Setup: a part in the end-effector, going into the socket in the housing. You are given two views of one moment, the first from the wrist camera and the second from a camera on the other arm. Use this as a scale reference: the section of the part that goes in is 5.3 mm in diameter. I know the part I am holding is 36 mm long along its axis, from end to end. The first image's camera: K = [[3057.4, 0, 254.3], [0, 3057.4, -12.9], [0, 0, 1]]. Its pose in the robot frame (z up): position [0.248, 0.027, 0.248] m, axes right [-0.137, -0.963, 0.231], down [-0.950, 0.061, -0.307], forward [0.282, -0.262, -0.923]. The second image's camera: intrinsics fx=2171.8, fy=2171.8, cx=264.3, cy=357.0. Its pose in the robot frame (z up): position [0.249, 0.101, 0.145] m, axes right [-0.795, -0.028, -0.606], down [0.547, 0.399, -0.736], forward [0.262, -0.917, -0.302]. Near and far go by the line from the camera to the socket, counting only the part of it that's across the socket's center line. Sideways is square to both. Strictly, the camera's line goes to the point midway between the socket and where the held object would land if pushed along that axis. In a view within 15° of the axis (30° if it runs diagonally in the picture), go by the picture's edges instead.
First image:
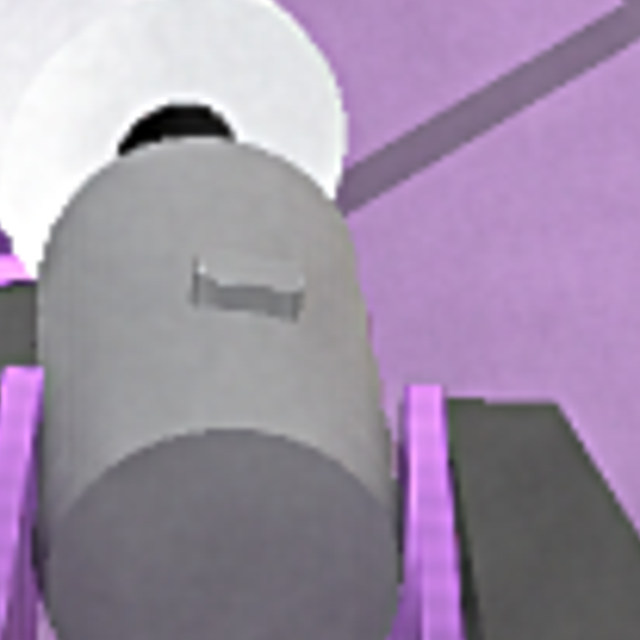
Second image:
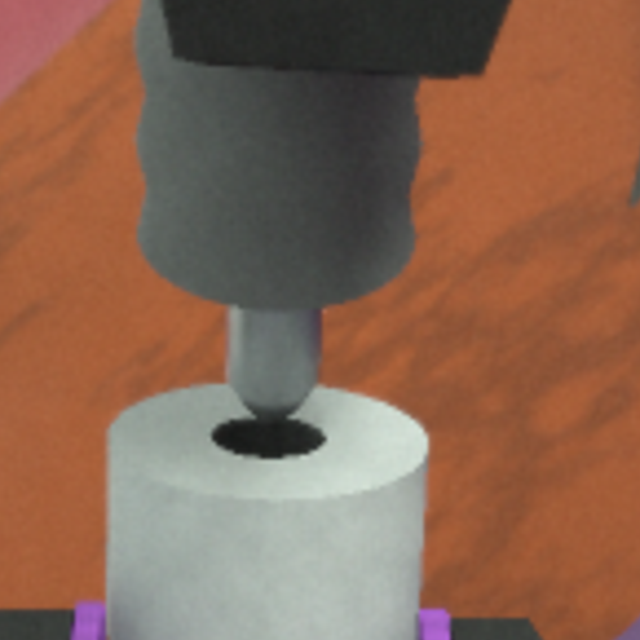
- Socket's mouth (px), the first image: [176, 161]
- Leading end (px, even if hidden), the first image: [189, 182]
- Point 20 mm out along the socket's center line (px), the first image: [318, 343]
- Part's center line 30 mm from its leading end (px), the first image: [216, 497]
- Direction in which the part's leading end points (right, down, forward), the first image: [-0.06, -0.36, 0.93]
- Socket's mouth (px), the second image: [268, 436]
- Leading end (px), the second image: [272, 401]
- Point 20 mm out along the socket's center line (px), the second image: [278, 85]
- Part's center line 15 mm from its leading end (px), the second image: [278, 168]
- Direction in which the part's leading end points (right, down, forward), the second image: [-0.02, 0.81, 0.58]
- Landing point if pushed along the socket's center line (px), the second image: [271, 437]
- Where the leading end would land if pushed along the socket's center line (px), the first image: [175, 164]
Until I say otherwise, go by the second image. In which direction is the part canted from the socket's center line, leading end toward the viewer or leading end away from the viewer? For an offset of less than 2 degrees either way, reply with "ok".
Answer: Away
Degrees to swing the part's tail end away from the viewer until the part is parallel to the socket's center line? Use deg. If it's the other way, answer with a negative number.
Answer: +16
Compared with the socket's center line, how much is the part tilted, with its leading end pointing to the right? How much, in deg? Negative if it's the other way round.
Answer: 0
